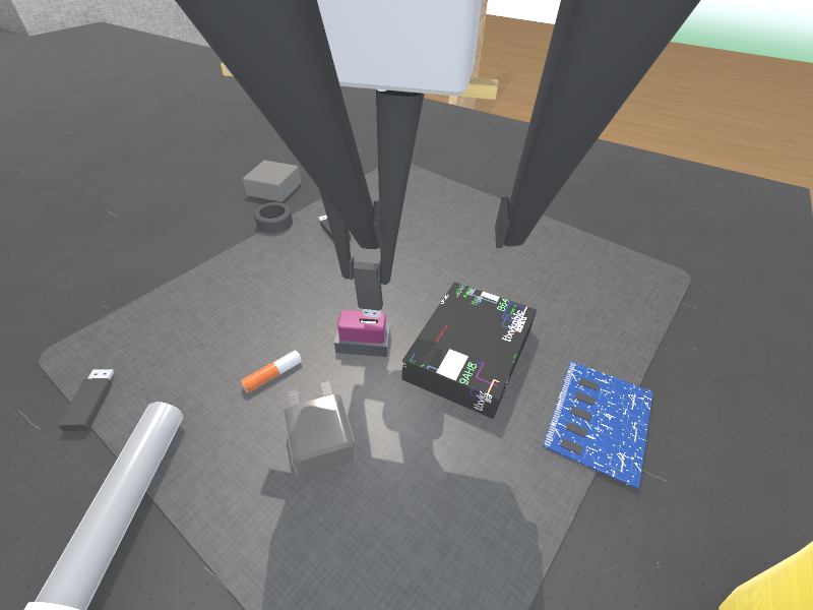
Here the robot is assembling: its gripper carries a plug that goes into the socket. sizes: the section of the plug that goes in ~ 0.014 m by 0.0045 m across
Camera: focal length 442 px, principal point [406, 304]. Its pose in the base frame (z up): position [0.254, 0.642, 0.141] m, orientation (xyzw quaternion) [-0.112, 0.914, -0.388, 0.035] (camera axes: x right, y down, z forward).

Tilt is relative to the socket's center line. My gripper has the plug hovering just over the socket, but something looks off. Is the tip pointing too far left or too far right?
Too far right.
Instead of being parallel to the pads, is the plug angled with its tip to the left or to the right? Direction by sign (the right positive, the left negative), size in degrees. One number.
3
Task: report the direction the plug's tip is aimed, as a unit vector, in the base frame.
[-0.06, -0.01, -1.00]
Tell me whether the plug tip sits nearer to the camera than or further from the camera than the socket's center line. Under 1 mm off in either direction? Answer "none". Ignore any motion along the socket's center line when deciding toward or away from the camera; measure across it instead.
nearer
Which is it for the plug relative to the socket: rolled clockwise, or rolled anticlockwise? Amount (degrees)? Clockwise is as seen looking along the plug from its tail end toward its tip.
clockwise, 6°
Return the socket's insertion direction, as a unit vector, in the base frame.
[0.00, 0.00, -1.00]
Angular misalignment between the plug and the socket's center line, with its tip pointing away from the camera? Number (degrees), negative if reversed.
-1
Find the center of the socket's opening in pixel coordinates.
[368, 321]
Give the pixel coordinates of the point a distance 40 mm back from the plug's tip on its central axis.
[366, 272]
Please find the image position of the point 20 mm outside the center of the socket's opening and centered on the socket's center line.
[367, 302]
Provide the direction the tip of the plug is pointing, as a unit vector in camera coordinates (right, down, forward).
[0.03, 0.72, 0.69]
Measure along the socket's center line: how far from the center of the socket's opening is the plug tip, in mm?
8.5 mm
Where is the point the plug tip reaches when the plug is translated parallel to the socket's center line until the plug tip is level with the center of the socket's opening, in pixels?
[372, 323]
